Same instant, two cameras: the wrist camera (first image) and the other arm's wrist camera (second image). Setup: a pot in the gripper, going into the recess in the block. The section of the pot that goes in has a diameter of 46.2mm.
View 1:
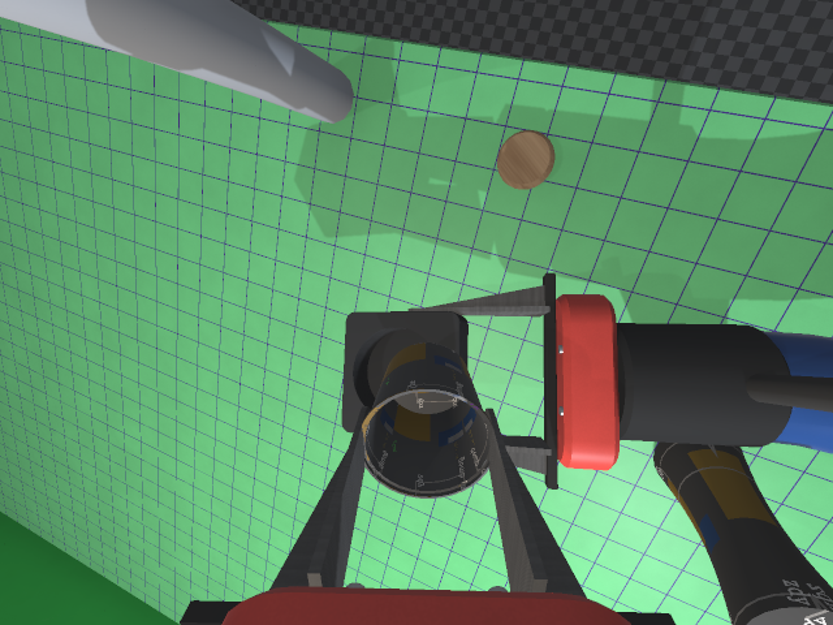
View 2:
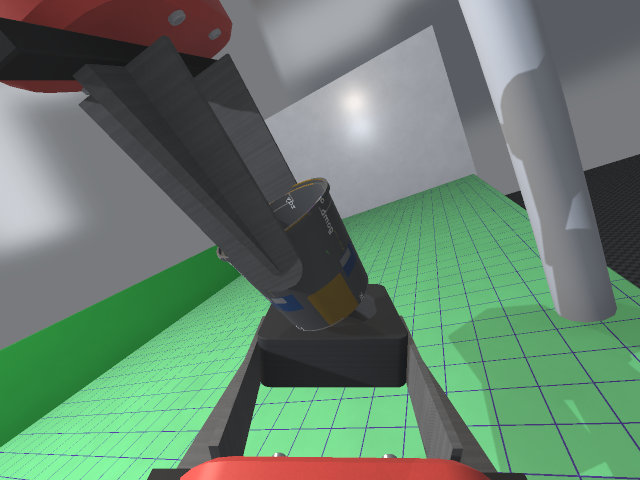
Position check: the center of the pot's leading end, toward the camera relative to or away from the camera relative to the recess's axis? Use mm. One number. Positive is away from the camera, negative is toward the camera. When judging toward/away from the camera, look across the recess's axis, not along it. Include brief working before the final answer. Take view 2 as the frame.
View 2: leading end at (328, 294), recess at (331, 304)
View 1: leading end at (427, 379), recess at (394, 373)
Let g be the gap along the axis, d the offset away from view 2's camera, and s the offset to the right in view 2
s ≈ -1.7 mm
In view 2 it looks 4.9 mm out along the axis: 0.91 g + 0.41 d = 4.9
In view 1 it looks -17.4 mm out along the axis: 0.37 g + 0.92 d - 0.14 s = -17.4
Solving: g = 17.1 mm, d = -26.1 mm
So: -26.1

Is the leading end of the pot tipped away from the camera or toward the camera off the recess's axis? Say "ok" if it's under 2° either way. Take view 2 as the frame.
Away

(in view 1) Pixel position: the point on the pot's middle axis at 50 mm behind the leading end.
(427, 443)

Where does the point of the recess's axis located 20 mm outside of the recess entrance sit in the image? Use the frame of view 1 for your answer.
(381, 375)

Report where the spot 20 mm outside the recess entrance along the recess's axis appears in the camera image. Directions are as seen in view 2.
(330, 273)

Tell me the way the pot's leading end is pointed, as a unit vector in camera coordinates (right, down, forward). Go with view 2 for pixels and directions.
[0.50, 0.76, 0.41]

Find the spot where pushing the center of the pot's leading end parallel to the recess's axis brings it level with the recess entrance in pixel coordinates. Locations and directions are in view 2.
(328, 324)

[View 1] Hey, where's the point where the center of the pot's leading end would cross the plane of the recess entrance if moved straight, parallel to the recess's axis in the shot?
(435, 378)

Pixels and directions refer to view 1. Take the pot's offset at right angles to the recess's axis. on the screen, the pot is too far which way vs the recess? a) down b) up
a

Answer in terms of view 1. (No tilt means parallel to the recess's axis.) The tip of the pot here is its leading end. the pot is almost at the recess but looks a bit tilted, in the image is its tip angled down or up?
its tip is angled up.
